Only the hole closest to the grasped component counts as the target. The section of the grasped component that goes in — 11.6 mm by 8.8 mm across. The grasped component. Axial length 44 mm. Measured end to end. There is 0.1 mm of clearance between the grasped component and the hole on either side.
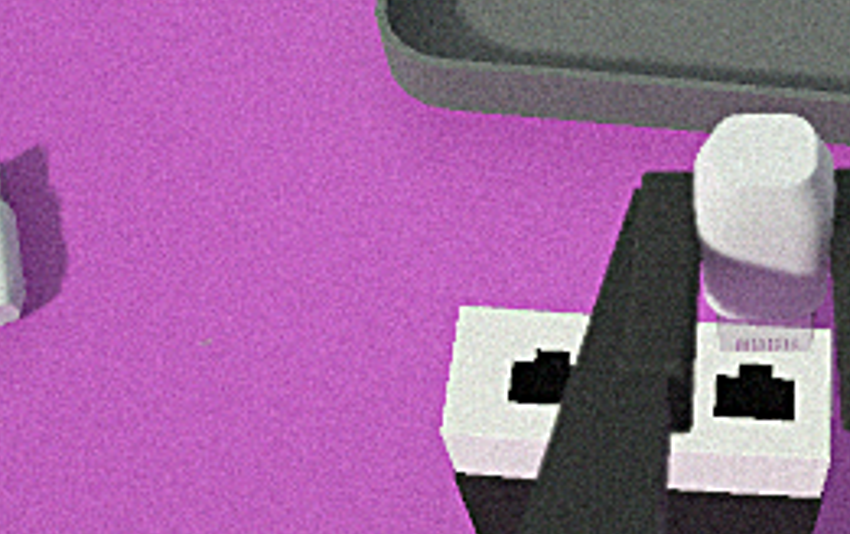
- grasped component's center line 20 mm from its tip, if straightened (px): (777, 248)
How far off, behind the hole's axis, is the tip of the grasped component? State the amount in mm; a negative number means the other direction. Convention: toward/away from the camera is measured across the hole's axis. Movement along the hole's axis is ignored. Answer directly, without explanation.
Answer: -4
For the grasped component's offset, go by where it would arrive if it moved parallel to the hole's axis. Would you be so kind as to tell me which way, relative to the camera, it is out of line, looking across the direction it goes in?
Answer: Toward the camera
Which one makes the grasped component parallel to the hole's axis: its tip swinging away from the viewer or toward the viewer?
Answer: toward
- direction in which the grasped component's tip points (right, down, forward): [0.02, 0.48, 0.88]
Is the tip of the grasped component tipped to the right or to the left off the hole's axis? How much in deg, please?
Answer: 3° right
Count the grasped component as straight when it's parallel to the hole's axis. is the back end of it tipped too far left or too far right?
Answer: left
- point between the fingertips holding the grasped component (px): (764, 200)
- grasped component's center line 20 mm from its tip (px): (765, 257)
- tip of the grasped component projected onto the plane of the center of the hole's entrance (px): (752, 423)
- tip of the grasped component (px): (766, 328)
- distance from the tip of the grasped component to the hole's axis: 4 mm
